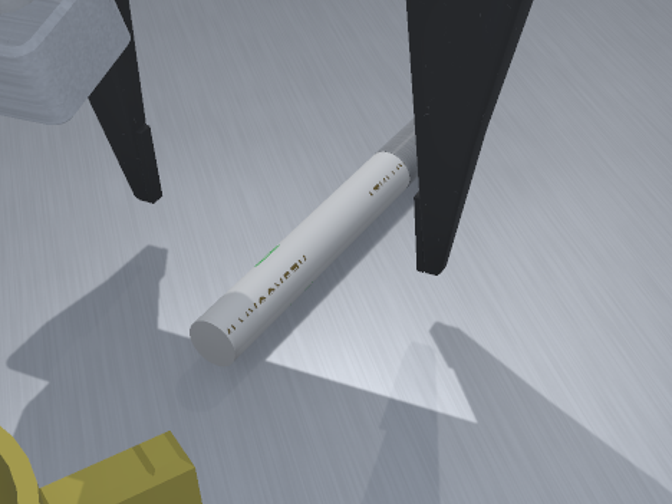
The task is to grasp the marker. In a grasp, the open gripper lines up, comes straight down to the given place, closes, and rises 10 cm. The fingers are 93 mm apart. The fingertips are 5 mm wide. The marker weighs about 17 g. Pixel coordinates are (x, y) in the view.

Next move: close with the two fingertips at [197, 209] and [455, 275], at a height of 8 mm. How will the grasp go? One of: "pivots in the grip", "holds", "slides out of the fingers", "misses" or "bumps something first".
holds
